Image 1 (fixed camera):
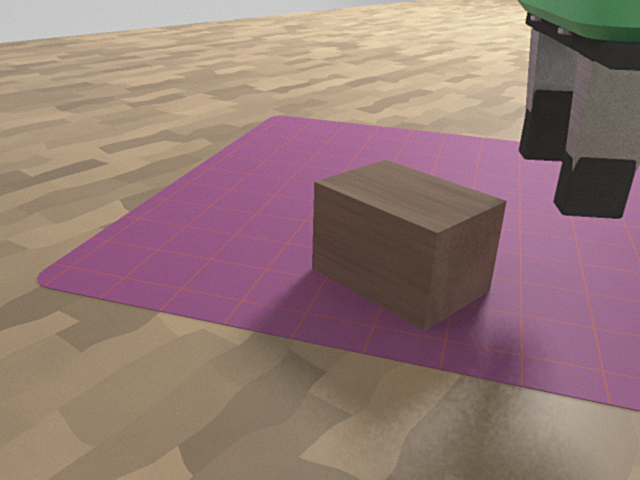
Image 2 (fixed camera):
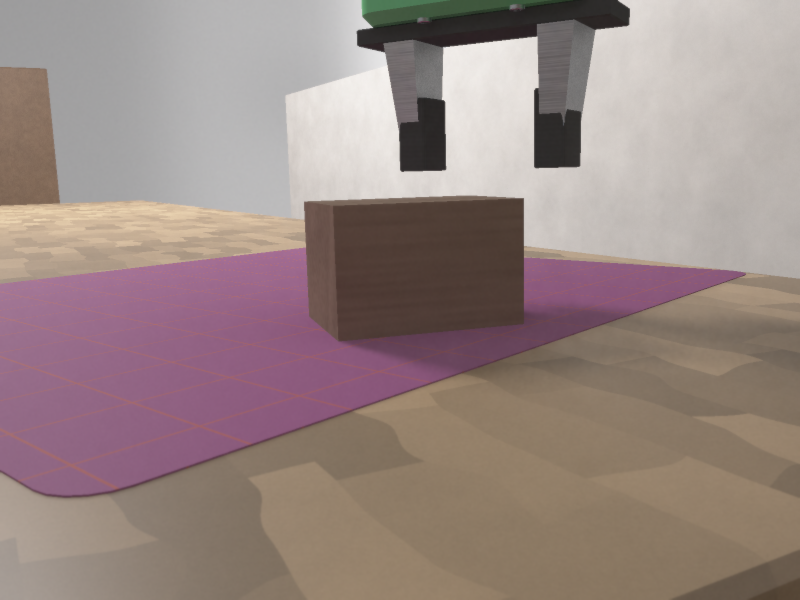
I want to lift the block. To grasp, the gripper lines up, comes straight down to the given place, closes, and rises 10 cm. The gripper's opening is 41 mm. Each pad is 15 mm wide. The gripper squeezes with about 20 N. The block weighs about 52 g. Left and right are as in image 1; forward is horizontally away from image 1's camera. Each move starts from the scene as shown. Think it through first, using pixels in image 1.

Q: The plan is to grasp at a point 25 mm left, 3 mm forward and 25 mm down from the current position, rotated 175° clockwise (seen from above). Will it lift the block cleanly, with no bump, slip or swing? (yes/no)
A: Open fingertips: [491, 265] and [465, 215]
Their height above the table: 21 mm
Way in: clear.
The fingers overlap it by 16 mm from their tips.
They meet a corner or a slope.
That's too steep for friction to hold.
Answer: no

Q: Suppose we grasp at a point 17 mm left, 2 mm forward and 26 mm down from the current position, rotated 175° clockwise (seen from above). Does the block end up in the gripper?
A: Open fingertips: [517, 271] and [487, 220]
Their height above the table: 20 mm
Way in: clear.
The fingers overlap it by 18 mm from their tips.
They only catch its edge, so the first finger pushes it aside.
Answer: No
